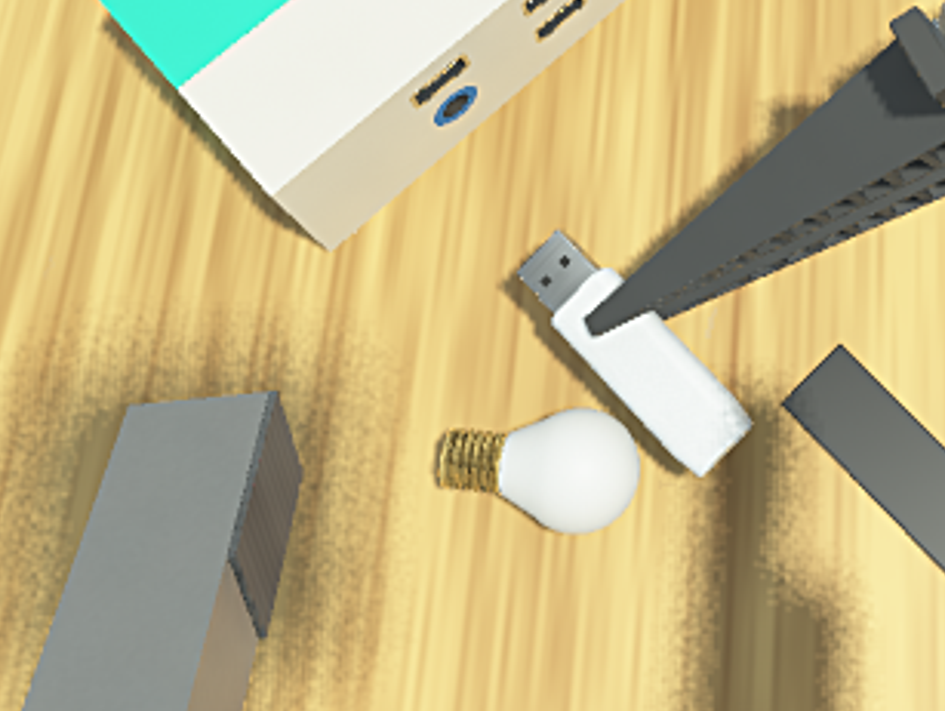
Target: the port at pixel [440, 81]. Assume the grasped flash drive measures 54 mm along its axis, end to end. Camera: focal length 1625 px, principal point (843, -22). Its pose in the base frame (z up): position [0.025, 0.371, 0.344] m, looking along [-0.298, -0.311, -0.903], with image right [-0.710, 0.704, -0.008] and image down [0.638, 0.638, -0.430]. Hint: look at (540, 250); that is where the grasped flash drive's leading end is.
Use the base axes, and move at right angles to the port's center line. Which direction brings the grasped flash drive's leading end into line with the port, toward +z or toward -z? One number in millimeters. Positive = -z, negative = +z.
0
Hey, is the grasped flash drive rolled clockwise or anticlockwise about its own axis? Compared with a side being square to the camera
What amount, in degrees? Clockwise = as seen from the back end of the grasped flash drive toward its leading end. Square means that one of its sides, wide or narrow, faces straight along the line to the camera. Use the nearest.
anticlockwise, 14 degrees
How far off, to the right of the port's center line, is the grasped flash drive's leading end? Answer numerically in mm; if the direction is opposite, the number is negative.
-9
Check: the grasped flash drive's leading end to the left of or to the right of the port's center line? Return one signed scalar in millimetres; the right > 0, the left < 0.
-9
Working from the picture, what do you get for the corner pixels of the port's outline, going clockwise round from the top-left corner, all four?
(413, 96), (461, 56), (466, 66), (419, 105)
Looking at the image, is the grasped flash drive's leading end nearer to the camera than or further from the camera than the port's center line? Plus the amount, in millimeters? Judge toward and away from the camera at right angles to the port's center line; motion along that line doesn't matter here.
nearer, 1 mm
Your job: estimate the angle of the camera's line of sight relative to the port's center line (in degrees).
64 degrees
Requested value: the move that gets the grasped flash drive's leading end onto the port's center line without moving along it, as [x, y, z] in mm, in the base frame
[-8.7, 0.0, -0.4]
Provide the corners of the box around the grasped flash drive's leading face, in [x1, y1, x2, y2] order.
[515, 228, 564, 272]
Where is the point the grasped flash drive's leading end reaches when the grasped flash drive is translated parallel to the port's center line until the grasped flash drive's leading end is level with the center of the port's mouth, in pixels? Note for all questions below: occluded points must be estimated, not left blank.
(406, 108)
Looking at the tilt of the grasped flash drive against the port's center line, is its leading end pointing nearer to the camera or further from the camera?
nearer
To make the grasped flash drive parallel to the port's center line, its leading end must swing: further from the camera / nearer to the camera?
further
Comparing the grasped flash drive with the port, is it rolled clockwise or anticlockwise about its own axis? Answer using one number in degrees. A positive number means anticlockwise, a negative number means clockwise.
+18
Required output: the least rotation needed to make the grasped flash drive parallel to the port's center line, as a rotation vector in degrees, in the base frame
[5, 0, 0]
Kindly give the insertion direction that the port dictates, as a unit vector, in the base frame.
[0.00, -1.00, 0.00]
